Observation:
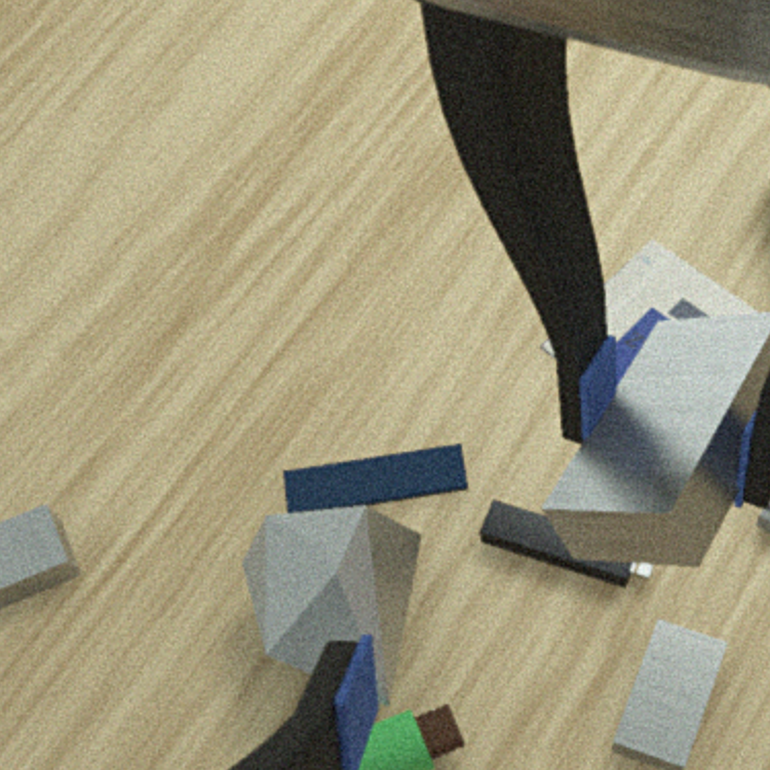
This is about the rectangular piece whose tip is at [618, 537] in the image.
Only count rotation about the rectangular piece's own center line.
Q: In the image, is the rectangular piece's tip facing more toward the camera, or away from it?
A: toward
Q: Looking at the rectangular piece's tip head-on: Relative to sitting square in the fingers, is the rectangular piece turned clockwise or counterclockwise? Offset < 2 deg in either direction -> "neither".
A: counterclockwise
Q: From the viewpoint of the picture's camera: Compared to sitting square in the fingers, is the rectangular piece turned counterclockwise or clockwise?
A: counterclockwise
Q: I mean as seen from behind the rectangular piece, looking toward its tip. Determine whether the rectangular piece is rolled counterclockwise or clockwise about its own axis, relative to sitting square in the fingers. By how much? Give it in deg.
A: 26 deg clockwise
